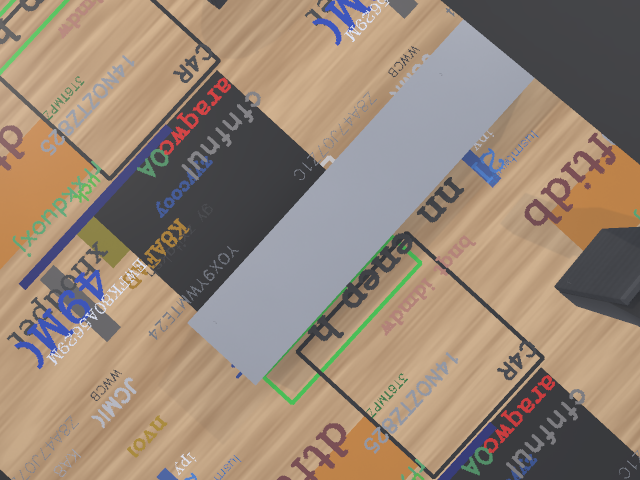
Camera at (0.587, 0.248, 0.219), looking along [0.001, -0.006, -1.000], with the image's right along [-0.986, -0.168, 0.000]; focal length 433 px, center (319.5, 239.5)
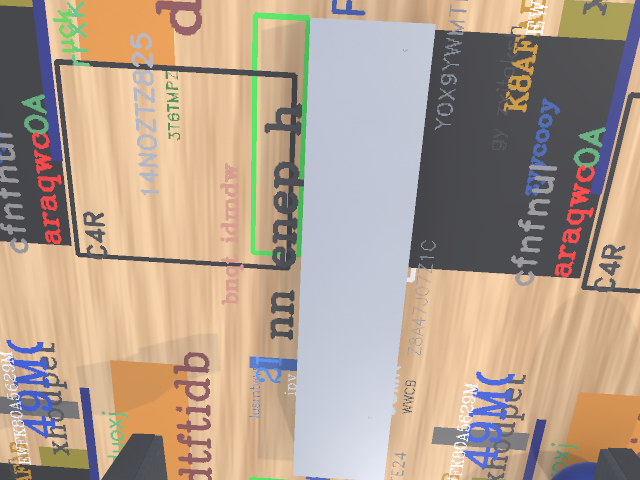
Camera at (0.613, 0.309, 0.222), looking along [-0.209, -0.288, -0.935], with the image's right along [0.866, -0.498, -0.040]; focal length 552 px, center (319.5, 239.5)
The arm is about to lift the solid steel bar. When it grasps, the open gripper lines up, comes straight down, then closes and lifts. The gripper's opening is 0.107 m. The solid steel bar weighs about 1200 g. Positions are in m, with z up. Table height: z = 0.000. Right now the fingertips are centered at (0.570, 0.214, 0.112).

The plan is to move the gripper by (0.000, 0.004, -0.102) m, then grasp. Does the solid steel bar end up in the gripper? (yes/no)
yes

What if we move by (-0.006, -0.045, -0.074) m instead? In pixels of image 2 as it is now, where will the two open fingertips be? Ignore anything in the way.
(274, 413) and (540, 421)

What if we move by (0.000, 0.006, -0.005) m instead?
(158, 433) and (575, 446)
